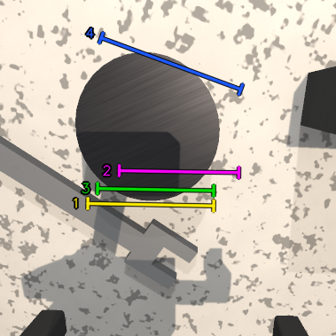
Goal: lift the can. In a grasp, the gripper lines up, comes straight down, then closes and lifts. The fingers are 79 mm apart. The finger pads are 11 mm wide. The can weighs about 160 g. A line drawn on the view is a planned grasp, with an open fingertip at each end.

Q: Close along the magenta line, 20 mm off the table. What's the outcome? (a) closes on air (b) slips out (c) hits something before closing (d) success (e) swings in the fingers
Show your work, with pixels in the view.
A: Open fingertips: (119, 170) and (238, 172)
Way in: a finger hits the can at (100, 167).
Answer: c
